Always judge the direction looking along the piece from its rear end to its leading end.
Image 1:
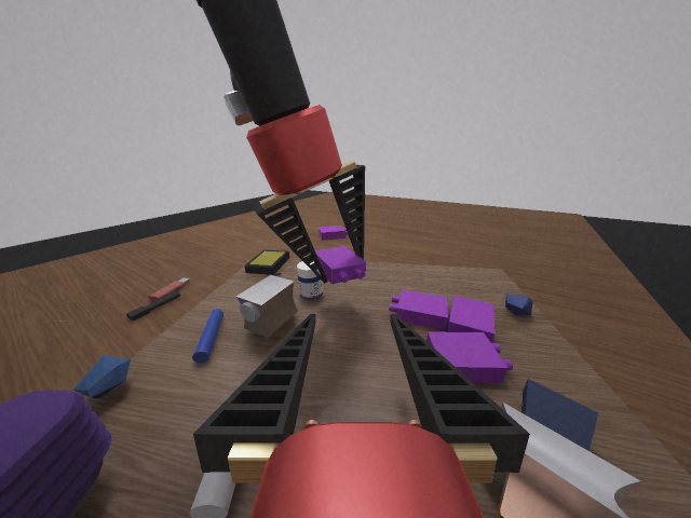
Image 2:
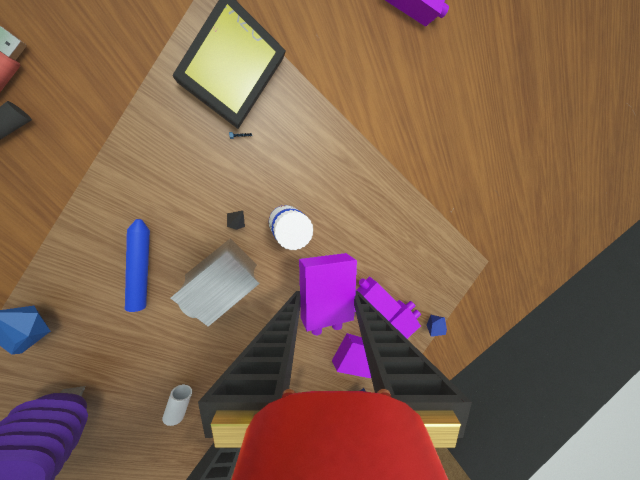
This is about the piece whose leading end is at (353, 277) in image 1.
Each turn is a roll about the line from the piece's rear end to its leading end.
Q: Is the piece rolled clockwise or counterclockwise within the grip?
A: counterclockwise

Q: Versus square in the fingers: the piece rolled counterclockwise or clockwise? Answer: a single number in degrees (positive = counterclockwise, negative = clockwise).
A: 20
